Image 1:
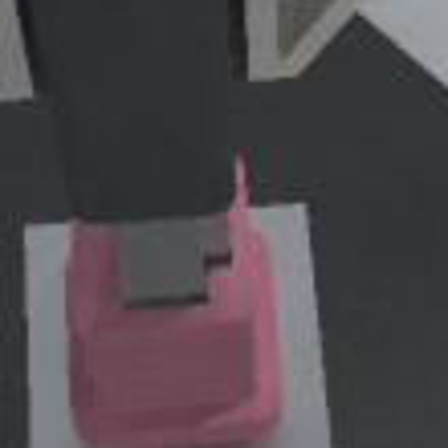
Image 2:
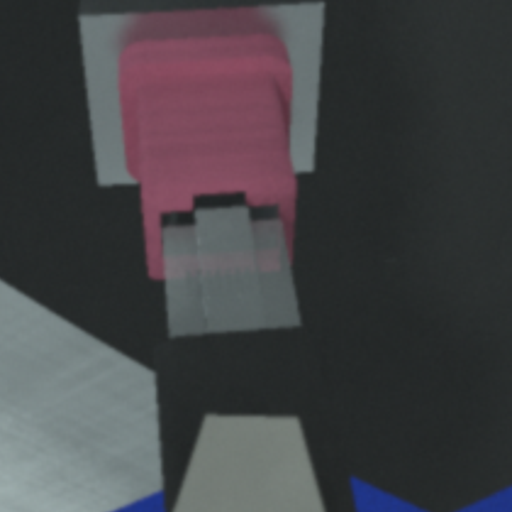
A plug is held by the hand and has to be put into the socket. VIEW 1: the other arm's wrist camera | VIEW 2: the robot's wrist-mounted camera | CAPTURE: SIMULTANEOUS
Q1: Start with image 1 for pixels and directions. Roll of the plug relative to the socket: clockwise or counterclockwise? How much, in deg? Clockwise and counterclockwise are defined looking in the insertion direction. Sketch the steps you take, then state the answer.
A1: Across its tip, its midline runs from [105, 236] to [214, 228]
Matched to the socket, that would run from [105, 236] to [214, 228]
So it's rolled about 0°
Answer: 0°
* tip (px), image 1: [159, 232]
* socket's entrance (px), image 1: [160, 242]
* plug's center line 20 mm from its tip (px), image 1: [144, 102]
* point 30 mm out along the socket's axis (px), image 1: [135, 40]
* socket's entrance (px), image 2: [219, 230]
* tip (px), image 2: [221, 243]
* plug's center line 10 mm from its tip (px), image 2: [231, 324]
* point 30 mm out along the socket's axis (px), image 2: [254, 498]
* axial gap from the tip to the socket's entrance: 1.8 mm
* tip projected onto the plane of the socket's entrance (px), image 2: [220, 230]
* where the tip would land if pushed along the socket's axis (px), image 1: [161, 242]
